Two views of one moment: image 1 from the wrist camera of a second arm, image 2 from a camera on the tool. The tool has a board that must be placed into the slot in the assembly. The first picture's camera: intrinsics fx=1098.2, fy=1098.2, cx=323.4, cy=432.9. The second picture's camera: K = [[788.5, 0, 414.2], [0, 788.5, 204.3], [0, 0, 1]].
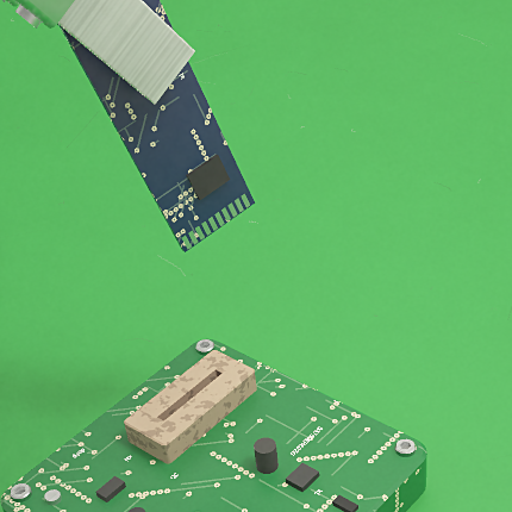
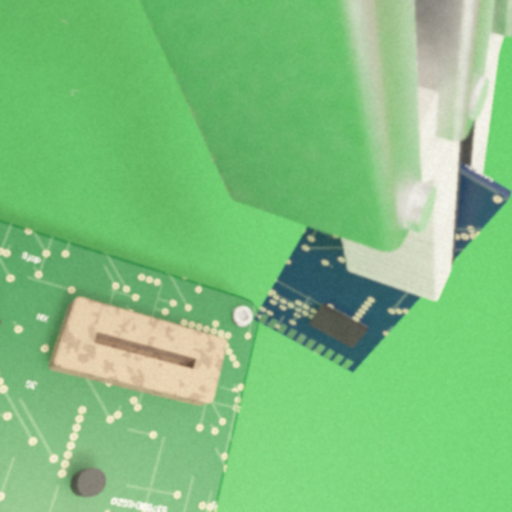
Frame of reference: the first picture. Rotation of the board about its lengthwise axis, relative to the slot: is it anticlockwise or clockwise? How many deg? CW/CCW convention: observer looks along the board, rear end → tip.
18° clockwise
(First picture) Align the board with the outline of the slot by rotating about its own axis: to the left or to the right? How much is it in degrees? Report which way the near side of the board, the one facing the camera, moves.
18° right
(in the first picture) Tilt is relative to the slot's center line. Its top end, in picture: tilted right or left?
left
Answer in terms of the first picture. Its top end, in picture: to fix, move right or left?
right
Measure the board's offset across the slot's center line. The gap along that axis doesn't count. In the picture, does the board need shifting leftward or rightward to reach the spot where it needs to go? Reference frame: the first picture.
It needs shifting leftward.
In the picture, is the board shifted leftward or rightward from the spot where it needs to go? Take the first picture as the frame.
It's shifted rightward.
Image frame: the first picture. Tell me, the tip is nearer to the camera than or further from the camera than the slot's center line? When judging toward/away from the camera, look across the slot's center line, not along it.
Further
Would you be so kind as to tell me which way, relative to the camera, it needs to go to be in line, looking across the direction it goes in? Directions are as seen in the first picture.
Toward the camera
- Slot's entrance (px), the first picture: (190, 394)
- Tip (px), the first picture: (219, 226)
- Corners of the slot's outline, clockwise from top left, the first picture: (156, 417), (215, 369), (222, 373), (163, 421)
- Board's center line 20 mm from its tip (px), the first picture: (184, 159)
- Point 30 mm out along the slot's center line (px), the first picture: (173, 303)
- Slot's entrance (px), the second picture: (146, 350)
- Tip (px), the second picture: (304, 343)
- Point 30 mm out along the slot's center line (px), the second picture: (191, 328)
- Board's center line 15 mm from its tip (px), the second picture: (329, 309)
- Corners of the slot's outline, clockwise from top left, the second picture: (97, 331), (196, 358), (193, 369), (93, 342)
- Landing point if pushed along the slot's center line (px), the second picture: (225, 370)
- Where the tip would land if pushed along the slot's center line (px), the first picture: (236, 355)
